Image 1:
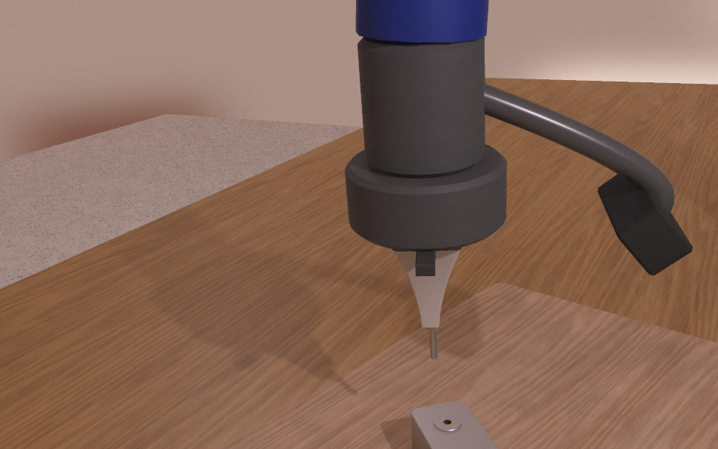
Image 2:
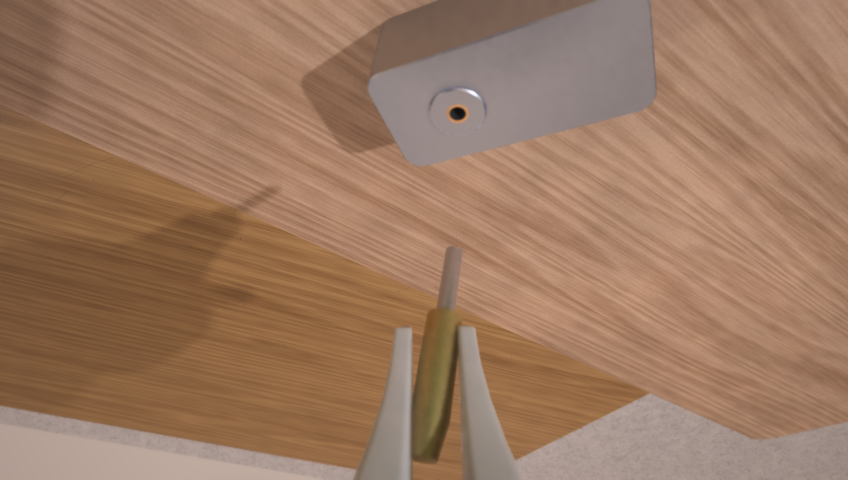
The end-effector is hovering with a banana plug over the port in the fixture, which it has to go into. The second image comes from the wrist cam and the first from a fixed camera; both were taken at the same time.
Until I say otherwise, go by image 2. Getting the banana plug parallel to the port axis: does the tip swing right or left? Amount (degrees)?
Left, 5°
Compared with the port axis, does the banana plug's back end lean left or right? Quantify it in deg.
Left, 5°
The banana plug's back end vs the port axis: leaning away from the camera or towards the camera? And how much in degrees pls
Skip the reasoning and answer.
Away, 1°
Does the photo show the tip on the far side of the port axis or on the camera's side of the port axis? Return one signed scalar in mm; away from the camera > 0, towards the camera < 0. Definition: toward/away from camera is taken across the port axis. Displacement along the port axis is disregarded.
6.8
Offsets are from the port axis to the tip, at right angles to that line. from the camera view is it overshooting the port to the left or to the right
to the right
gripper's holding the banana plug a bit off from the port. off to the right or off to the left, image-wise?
to the right
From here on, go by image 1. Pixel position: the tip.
[434, 358]
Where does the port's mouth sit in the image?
[447, 422]
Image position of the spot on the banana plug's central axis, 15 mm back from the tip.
[433, 333]
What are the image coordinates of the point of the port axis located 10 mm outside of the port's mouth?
[447, 407]
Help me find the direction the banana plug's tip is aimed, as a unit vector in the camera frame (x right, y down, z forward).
[0.07, 0.96, 0.25]
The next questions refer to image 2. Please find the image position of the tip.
[454, 249]
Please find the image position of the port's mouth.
[457, 113]
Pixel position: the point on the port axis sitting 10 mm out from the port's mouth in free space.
[456, 137]
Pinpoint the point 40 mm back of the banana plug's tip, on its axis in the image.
[429, 421]
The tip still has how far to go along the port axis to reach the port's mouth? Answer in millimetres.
41.9 mm
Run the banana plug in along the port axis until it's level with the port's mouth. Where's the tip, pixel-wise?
[459, 133]
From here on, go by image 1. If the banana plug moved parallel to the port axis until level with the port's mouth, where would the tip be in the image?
[435, 422]
